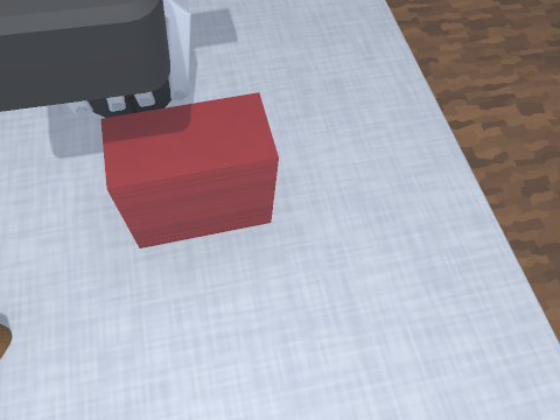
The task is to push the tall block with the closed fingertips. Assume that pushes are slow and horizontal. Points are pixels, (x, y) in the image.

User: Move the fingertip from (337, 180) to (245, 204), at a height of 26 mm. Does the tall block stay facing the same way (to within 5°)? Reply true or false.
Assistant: false
